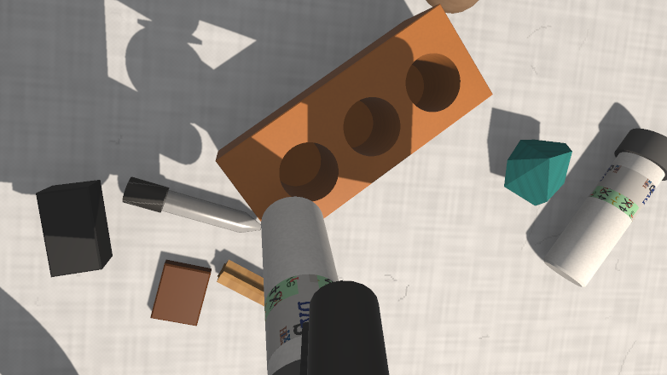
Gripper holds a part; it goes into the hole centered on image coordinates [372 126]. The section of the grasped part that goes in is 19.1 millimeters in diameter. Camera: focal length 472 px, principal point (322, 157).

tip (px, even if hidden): (292, 221)
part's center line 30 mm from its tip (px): (302, 290)

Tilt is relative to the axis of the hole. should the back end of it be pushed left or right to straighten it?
right

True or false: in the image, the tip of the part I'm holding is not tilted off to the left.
True
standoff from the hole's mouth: 10 mm
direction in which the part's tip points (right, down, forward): [-0.14, -0.47, 0.87]

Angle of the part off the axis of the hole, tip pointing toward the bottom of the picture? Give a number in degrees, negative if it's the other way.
-21.7

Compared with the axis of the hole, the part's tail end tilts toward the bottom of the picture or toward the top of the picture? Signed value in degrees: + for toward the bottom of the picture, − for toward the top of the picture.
21.7
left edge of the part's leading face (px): (264, 221)
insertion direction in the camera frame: [-0.19, -0.11, 0.98]
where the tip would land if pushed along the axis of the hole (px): (288, 213)
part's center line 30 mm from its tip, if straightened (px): (307, 250)

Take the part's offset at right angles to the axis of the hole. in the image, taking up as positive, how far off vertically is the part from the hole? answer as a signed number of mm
-28 mm

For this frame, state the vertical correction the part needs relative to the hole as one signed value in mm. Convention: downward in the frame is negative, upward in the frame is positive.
+28 mm
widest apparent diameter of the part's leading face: 56 px
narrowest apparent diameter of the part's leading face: 45 px
